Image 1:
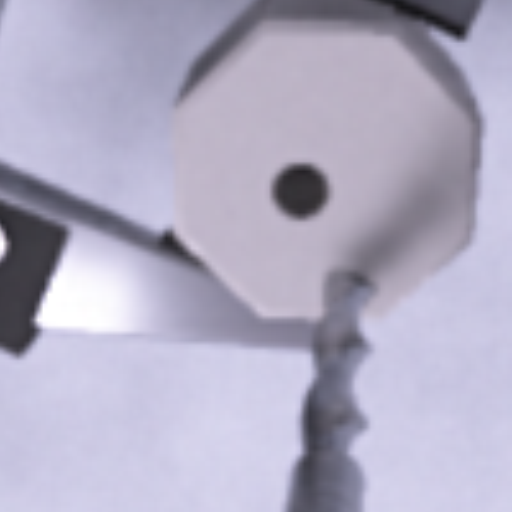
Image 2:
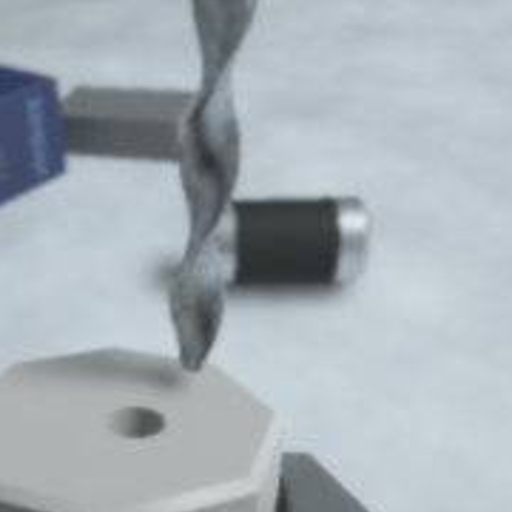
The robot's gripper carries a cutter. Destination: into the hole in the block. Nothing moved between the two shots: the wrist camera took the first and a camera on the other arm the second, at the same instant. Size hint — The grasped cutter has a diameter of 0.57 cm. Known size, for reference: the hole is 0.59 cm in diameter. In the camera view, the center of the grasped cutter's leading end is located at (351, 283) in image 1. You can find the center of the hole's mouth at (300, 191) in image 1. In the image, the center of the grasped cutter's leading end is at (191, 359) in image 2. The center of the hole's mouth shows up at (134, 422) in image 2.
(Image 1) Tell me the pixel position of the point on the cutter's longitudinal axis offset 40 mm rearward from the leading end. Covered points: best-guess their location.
(327, 483)
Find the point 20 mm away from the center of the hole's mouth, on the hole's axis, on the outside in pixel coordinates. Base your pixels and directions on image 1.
(297, 261)
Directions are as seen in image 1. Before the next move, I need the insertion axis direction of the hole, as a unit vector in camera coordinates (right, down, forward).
[0.01, -0.46, 0.89]
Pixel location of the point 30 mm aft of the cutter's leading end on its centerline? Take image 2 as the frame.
(219, 48)
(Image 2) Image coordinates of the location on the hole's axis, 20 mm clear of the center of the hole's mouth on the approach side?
(137, 213)
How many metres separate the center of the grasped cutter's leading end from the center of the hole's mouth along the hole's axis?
0.0027 m
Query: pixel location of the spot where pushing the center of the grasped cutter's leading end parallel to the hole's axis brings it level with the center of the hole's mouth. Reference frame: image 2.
(190, 382)
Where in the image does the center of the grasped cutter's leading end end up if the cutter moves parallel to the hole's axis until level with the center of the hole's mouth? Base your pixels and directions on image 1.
(351, 274)
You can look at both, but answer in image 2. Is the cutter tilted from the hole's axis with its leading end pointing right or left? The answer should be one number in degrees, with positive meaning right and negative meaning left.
-2
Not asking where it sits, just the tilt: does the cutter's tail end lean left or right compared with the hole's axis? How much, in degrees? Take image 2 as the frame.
Right, 2°
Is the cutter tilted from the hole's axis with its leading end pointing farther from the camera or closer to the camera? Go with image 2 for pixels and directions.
Farther
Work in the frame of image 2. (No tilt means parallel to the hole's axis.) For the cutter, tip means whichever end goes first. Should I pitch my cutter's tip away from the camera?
No.
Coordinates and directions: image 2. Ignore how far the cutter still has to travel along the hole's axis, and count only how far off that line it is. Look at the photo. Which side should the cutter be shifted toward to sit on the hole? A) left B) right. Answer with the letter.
A
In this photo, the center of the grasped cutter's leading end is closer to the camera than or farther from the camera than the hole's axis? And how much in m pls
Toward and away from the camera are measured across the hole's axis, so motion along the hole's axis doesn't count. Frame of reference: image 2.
Farther, 0.0088 m
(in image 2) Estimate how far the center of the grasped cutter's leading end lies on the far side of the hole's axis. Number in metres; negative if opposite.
+0.0088
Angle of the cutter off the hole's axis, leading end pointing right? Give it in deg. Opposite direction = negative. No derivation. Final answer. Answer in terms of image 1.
+4
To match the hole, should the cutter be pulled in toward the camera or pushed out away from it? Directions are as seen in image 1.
Pulled in
